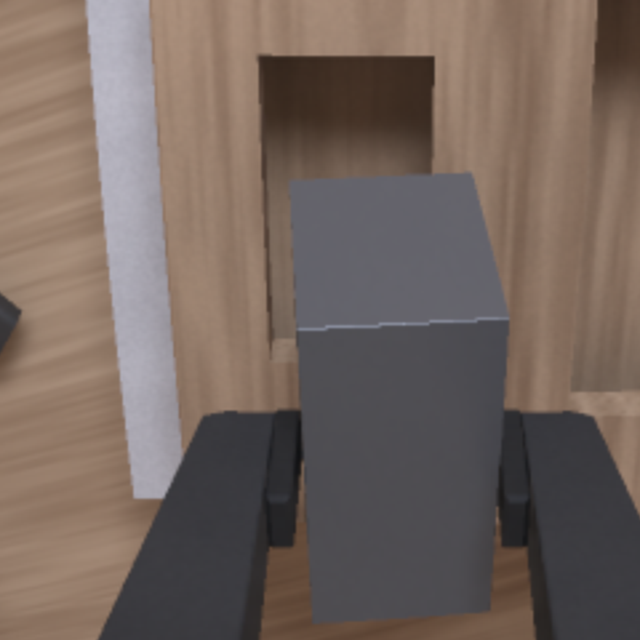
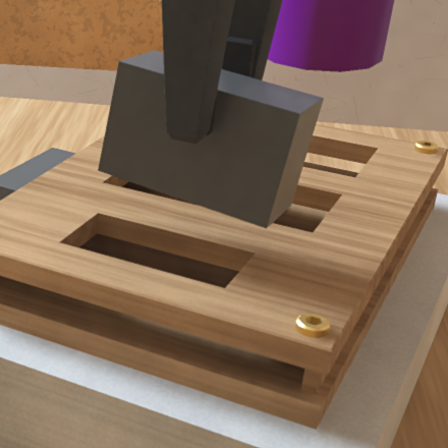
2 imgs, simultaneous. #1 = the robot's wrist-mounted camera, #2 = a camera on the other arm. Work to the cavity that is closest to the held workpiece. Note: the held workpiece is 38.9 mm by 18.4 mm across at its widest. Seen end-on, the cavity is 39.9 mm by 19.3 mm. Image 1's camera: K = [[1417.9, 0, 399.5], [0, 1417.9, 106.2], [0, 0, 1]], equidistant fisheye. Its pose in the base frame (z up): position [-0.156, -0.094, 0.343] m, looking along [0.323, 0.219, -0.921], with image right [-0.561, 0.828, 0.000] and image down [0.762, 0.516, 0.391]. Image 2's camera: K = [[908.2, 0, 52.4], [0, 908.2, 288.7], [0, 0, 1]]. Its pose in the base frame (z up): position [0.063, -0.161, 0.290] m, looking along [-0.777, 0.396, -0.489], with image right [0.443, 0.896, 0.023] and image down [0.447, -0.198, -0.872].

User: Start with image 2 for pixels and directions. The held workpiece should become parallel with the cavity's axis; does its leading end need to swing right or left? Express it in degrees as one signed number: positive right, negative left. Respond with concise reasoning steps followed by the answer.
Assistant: Leading end at (194, 188)
20 mm back along its center line: (216, 99)
If it were straight, that would be at (204, 99)
The difference has a component of 12.6 px right
At about 4.86 px/mm, that's 12.6 / 4.86 = 2.6 mm
Its tail end leans asin(2.6 / 20) = 7° that way, so its leading end points left
=> 7

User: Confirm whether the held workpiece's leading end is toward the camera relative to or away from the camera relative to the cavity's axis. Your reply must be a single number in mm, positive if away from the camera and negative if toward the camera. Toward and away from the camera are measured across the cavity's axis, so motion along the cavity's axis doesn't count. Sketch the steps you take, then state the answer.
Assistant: Image 2: leading end at (194, 188), cavity at (156, 247)
Image 1: leading end at (381, 329), cavity at (347, 218)
Let g be the gap along the axis, d the offset away from image 2's camera, and s the offset to the right in image 2
s ≈ 7.0 mm
In image 2 it looks 13.6 mm out along the axis: 0.9 g + 0.44 d - 0.01 s = 13.6
In image 1 it looks 4.5 mm across the axis (right is positive): 0.9 d + 0.43 s = 4.5
Solving: g = 14.4 mm, d = 1.7 mm
=> 1.7

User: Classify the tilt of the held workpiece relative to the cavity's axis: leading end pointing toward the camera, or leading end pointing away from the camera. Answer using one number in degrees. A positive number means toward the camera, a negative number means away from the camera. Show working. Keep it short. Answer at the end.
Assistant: If it were straight, the held workpiece would be seen about 68° from end-on
It's seen about 71° from end-on
Its tail end leans 71 - 68 = 3° away from the camera, so its leading end points toward the camera
=> 3
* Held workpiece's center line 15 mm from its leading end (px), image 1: (393, 421)
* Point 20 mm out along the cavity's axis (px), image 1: (340, 308)
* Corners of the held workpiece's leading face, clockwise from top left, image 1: (289, 179), (472, 171), (460, 456), (302, 465)
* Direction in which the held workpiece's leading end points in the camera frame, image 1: [-0.09, -0.48, 0.87]
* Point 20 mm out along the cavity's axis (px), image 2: (163, 164)
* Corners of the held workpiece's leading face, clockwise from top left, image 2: (97, 170), (132, 153), (291, 205), (266, 228)
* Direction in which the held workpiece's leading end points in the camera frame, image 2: [-0.16, 0.88, 0.46]
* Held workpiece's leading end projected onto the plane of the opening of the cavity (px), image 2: (188, 247)
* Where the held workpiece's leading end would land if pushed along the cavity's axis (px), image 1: (382, 264)

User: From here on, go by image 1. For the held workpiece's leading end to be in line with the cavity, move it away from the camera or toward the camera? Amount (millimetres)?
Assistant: Toward, 5.8 mm

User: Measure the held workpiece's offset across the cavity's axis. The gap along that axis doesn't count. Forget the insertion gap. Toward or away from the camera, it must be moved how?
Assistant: Toward the camera
